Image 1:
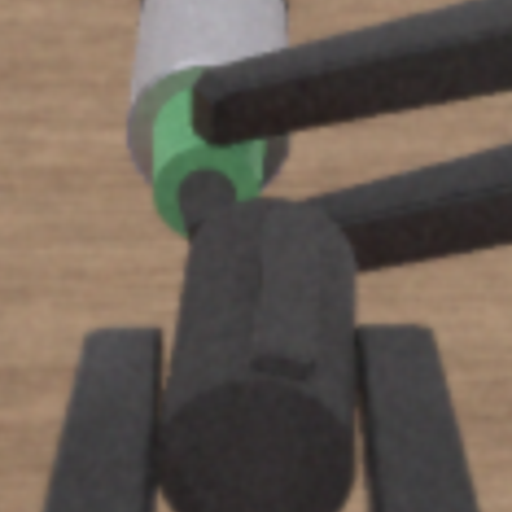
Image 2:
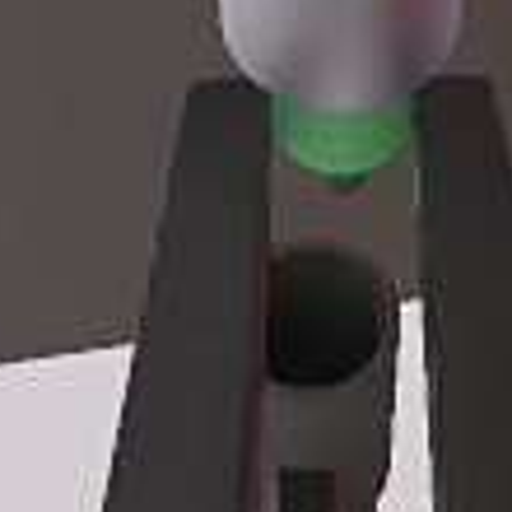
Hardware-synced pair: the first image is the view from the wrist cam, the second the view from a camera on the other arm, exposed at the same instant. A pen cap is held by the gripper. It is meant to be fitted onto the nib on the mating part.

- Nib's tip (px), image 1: (205, 237)
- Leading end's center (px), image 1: (270, 272)
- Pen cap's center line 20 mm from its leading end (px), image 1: (263, 373)
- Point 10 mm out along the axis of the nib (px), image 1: (203, 282)
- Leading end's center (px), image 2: (310, 317)
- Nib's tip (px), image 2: (343, 177)
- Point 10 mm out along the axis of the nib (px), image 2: (343, 231)
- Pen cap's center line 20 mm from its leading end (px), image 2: (311, 401)
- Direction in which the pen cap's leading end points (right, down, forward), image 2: [0.07, -0.56, -0.82]
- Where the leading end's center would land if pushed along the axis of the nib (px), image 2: (307, 244)
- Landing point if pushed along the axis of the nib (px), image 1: (269, 209)

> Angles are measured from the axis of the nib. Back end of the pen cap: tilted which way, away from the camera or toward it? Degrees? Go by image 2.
Away from the camera, 3°

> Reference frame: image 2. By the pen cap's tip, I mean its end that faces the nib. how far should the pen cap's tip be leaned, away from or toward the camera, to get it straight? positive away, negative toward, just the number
+3°

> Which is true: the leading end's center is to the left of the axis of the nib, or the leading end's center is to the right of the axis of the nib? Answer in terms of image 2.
Left

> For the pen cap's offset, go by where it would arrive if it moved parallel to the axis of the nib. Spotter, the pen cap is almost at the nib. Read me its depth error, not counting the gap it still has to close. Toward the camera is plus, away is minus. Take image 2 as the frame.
+7 mm

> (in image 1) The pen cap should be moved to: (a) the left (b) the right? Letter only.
a
